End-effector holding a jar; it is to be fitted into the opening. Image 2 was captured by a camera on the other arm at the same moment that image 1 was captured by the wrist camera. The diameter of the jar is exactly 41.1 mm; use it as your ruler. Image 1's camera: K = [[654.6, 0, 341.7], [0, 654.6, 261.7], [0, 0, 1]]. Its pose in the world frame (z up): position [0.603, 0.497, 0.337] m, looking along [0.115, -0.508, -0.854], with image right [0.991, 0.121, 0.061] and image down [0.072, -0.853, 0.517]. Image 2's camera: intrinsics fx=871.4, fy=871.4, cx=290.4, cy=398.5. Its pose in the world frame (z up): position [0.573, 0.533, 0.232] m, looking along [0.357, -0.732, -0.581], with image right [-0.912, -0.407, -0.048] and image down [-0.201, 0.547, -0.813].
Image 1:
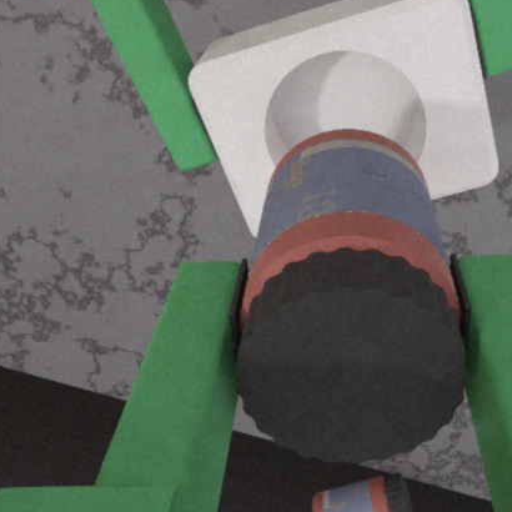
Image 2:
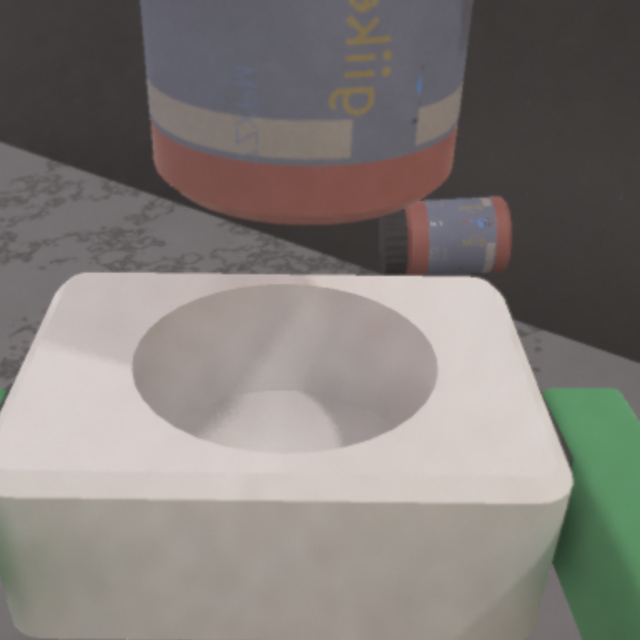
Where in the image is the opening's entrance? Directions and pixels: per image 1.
[345, 132]

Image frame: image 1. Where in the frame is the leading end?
[347, 203]

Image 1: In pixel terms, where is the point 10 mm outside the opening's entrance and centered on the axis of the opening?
[345, 146]

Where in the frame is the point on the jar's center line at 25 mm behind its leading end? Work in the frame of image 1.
[348, 253]

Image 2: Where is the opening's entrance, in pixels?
[285, 356]

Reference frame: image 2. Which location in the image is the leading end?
[302, 168]

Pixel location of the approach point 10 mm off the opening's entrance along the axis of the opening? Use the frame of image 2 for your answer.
[285, 298]

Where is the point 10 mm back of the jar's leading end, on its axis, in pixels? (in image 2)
[304, 96]

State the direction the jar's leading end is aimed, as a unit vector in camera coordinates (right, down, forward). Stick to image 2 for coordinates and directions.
[-0.01, 0.81, 0.59]

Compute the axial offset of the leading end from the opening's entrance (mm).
26

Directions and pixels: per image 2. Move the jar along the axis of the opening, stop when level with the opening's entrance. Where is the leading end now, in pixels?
[299, 327]

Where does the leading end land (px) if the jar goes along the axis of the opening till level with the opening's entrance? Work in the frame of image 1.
[346, 162]

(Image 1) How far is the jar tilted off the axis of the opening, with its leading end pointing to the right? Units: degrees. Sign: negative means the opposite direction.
0.0

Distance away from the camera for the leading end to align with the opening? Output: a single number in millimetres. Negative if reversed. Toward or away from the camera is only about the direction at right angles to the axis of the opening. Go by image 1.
-9

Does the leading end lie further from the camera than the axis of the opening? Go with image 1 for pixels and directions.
yes
